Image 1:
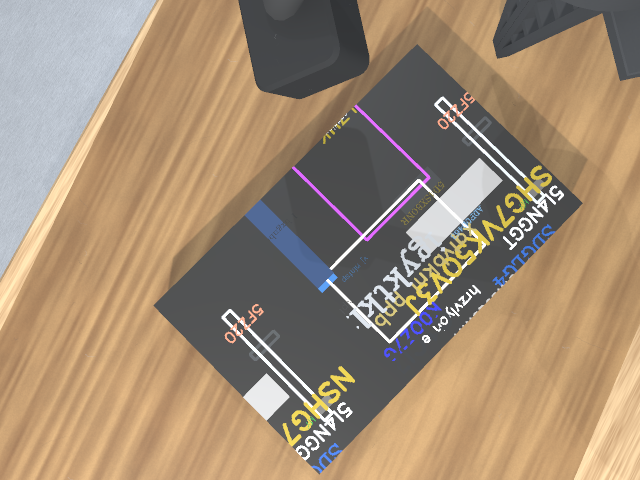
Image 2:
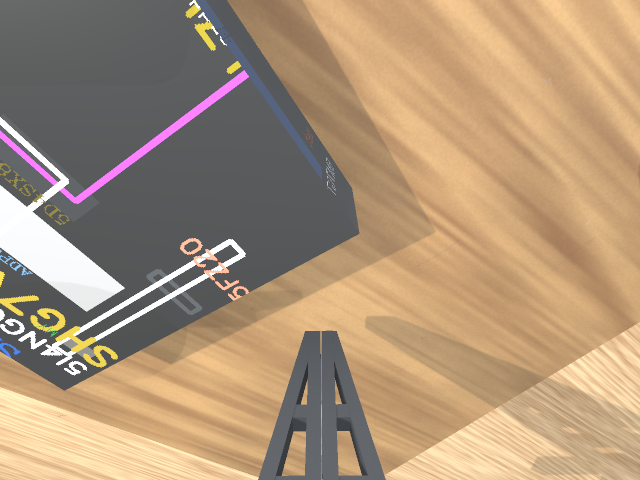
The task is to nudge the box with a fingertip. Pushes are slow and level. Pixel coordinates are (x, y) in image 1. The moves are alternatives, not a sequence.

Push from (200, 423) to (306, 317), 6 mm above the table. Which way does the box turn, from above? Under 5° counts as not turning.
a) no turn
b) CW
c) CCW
a

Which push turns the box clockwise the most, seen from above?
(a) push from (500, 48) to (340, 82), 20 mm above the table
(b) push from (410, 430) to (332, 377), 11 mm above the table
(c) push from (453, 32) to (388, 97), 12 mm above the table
(b)

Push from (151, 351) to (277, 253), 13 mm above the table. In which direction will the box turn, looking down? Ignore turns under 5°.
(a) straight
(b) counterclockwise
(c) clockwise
c

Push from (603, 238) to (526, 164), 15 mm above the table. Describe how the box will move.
It slides, and turns counterclockwise by about 15° (seen from above).

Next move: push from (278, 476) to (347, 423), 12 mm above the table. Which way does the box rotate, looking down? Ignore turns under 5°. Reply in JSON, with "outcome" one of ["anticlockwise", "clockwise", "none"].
{"outcome": "anticlockwise"}

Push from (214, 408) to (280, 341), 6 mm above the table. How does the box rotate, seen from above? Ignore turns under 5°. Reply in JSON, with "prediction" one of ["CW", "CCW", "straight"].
{"prediction": "straight"}

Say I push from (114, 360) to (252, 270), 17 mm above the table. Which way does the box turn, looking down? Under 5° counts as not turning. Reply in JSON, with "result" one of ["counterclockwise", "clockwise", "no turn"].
{"result": "clockwise"}

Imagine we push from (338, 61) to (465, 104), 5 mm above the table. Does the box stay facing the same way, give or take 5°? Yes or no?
No

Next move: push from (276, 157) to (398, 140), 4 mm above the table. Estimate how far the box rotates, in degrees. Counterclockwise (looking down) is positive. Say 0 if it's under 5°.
-18

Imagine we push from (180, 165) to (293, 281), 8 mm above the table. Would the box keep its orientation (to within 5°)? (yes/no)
no
